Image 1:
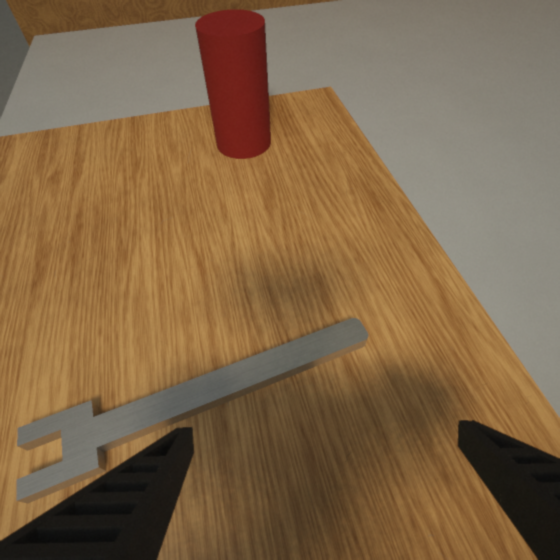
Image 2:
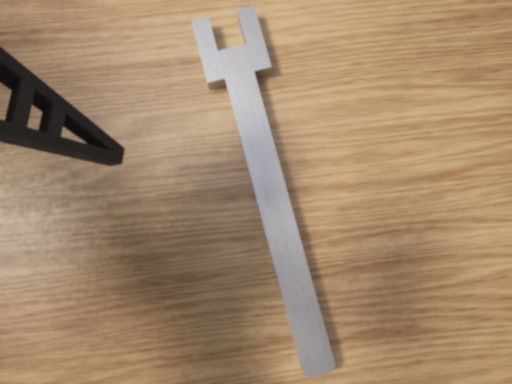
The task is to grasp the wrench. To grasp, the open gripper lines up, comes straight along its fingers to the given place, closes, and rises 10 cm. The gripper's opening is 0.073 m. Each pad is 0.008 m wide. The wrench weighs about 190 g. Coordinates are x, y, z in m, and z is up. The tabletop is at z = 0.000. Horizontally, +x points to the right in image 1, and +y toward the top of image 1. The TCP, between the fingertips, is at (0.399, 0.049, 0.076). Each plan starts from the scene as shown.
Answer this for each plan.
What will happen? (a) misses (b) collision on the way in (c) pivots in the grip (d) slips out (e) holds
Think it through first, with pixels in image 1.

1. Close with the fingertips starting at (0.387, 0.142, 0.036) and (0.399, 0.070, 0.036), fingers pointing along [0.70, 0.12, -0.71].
Open fingertips: (281, 267) and (313, 408)
Their height above the table: 0.036 m
Way in: clear.
Between the pads: nothing. They close 0.036 m short of it.
Answer: a

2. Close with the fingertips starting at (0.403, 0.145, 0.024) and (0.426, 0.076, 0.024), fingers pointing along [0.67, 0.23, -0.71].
Open fingertips: (311, 276) and (375, 403)
Their height above the table: 0.024 m
Way in: clear.
Between the pads: nothing. They close 0.018 m to the side of it.
Answer: a

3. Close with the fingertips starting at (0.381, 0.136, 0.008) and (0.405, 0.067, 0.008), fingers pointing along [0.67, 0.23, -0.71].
Open fingertips: (273, 306) and (324, 435)
Their height above the table: 0.008 m
Way in: clear.
The fingers overlap it by 0.004 m from their tips.
Width at the pads: 0.013 m
Once gripped, the pads press on it head-on.
Weight: about 190 g
Center of mass: (193, 397)
The pads can hold that.
Answer: e

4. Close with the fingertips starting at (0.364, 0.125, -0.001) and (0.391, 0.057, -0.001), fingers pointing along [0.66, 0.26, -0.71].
Open fingertips: (243, 333) and (293, 464)
Their height above the table: -0.001 m
Way in: a finger hits the table at (284, 475).
Answer: b

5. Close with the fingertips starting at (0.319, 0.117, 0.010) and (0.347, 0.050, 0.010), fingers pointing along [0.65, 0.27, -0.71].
Open fingertips: (154, 336) and (188, 478)
Their height above the table: 0.010 m
Way in: clear.
The fingers overlap it by 0.001 m from their tips.
Width at the pads: 0.013 m
Once gripped, the pads press on it head-on.
Weight: about 190 g
Center of mass: (193, 397)
The pads can hold that.
Answer: e

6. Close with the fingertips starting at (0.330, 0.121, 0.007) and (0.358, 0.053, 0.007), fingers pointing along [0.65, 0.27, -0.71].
Open fingertips: (178, 333) and (217, 470)
Their height above the table: 0.007 m
Way in: clear.
The fingers overlap it by 0.006 m from their tips.
Width at the pads: 0.013 m
Once gripped, the pads press on it head-on.
Weight: about 190 g
Center of mass: (193, 397)
The pads can hold that.
Answer: e
